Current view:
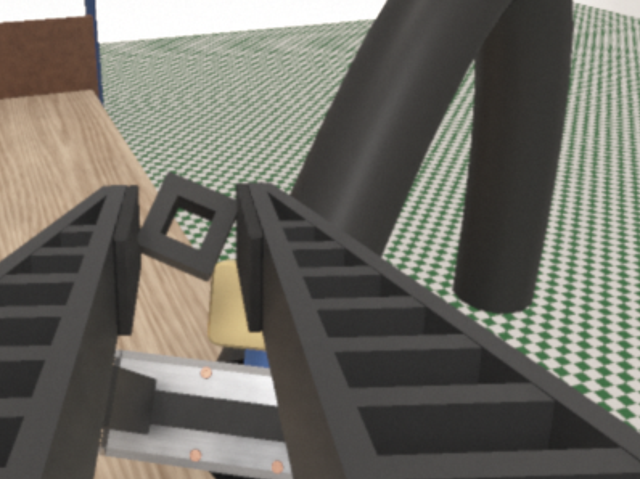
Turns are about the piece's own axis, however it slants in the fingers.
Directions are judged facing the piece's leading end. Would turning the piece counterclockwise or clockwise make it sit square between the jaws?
Clockwise
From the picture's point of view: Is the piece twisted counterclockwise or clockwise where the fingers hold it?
Clockwise
